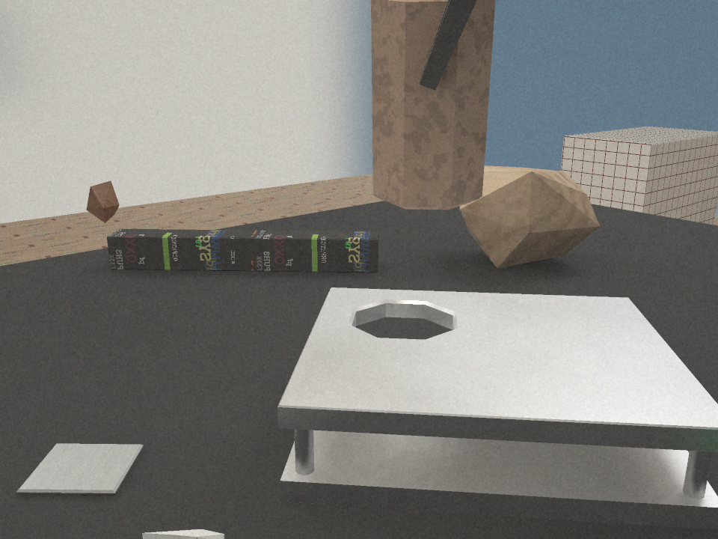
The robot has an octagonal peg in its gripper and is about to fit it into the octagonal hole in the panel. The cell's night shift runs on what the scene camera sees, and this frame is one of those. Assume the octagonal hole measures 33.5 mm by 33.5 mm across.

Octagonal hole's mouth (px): (403, 318)
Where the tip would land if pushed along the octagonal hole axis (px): (423, 319)

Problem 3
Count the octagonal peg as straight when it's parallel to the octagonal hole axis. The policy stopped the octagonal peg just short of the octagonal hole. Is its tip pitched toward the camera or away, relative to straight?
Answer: Its tip is pitched away from the camera.

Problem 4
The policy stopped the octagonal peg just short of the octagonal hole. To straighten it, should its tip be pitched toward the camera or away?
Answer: Its tip should be pitched toward the camera.
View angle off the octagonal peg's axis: 70 degrees
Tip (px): (427, 191)

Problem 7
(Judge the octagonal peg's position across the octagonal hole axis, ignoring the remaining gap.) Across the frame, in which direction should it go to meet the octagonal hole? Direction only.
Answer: left
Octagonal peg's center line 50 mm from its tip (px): (432, 23)
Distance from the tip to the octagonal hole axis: 6.7 mm
